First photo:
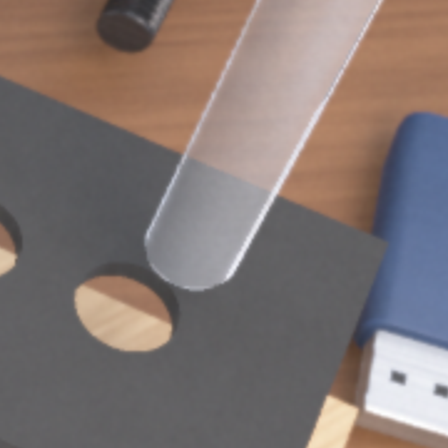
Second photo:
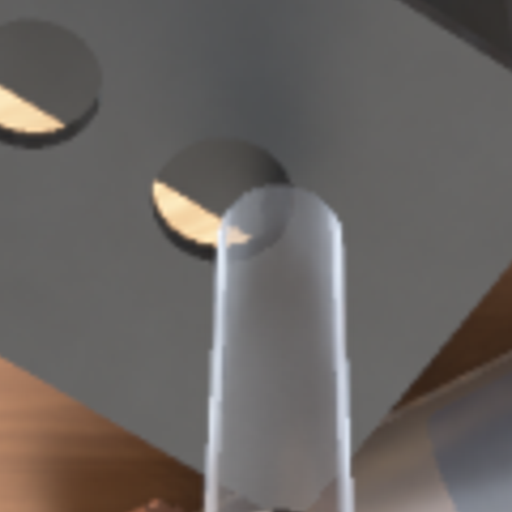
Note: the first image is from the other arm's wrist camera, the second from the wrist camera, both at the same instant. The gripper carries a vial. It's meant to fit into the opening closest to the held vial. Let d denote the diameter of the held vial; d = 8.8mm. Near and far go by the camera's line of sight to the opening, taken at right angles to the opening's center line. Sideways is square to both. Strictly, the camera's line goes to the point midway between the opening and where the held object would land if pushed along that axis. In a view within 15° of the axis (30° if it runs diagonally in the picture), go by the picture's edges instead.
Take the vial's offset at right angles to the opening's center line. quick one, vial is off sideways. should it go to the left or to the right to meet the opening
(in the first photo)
to the left
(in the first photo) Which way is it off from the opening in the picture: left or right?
Right
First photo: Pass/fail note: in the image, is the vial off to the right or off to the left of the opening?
Off to the right
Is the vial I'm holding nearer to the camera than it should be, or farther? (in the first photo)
It's farther than it should be.
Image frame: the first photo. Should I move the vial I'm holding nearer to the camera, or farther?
I should move it nearer.
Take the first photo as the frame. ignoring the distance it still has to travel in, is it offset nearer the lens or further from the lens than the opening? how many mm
further from the lens, 3.4 mm
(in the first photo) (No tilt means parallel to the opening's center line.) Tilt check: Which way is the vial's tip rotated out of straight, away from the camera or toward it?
The tip is rotated 2° toward the camera.
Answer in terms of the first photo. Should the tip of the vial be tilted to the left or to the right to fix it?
The tip should be tilted to the left.
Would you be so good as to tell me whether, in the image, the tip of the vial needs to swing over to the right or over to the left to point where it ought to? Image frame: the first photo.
It needs to swing 3° over to the left.
